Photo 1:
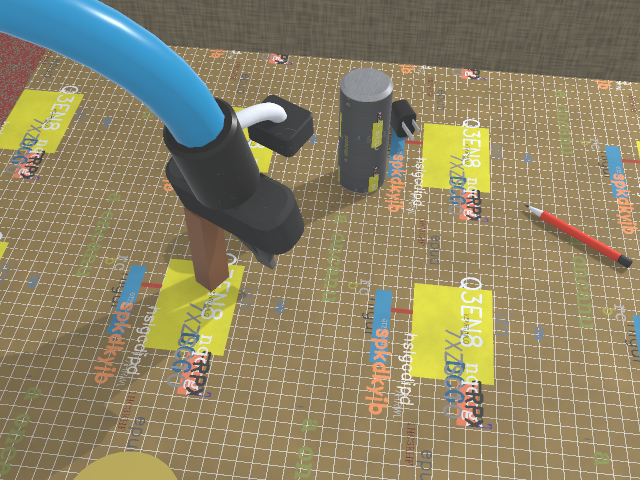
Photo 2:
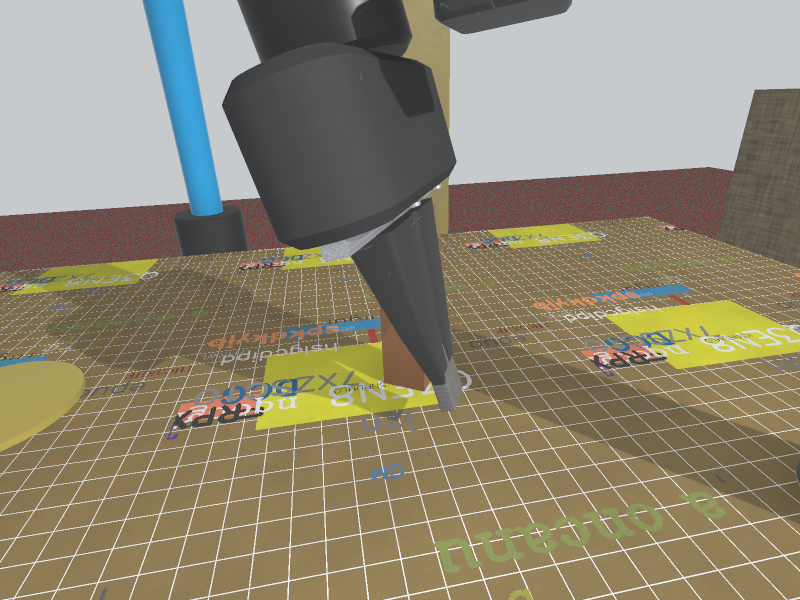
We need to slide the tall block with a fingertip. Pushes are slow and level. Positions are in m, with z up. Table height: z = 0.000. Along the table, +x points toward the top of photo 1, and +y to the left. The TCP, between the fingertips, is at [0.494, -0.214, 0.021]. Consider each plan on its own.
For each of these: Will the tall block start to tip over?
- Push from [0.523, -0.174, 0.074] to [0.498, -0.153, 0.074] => Yes.
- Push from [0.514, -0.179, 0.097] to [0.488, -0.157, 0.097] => Yes.
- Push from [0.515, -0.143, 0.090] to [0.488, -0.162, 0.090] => Yes.
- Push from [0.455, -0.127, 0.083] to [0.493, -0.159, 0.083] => Yes.
